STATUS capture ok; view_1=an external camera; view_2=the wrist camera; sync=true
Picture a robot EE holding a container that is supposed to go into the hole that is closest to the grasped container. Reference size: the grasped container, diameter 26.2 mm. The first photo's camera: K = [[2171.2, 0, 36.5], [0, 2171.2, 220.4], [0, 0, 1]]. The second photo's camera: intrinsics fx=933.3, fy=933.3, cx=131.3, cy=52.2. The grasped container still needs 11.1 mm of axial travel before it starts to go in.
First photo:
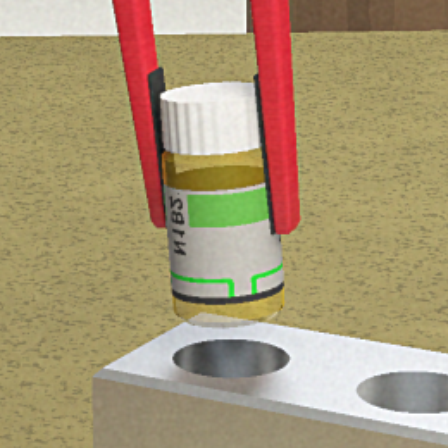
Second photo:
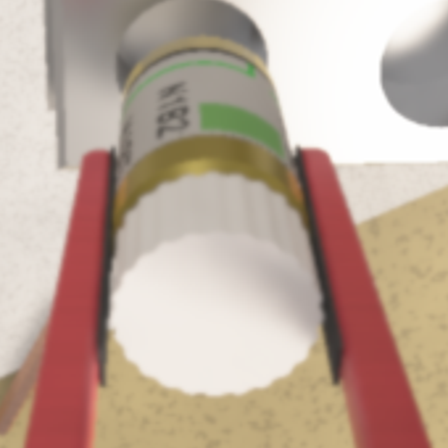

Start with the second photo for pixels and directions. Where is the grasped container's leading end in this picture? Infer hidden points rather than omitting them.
x=199, y=101
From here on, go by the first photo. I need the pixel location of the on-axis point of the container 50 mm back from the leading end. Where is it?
x=214, y=105
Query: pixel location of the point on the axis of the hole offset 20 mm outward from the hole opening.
x=230, y=277
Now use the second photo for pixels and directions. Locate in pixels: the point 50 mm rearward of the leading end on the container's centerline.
x=215, y=299
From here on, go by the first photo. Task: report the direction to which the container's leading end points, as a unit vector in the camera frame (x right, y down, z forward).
[0.09, 0.97, 0.23]
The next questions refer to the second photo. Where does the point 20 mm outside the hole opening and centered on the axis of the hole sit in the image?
x=205, y=122
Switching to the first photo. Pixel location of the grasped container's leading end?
x=229, y=314
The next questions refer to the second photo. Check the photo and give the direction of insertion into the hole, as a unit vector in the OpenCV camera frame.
[-0.05, -0.43, 0.90]
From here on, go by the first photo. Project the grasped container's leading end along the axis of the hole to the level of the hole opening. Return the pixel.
x=229, y=359
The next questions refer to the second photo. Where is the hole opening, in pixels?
x=192, y=67
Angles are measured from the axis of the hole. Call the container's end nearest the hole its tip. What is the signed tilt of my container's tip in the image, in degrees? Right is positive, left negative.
4°
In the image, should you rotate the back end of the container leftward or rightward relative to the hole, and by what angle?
Rightward, 4°
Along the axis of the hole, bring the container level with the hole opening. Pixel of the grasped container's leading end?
x=192, y=71
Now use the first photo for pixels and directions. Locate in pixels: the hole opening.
x=231, y=358
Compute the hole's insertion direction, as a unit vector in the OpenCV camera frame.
[0.03, 0.96, 0.27]
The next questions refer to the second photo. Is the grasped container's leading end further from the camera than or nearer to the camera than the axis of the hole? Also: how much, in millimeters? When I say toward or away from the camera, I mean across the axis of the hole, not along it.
Further, 1 mm
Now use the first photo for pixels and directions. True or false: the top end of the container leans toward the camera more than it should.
False
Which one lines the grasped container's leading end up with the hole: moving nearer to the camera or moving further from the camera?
Further
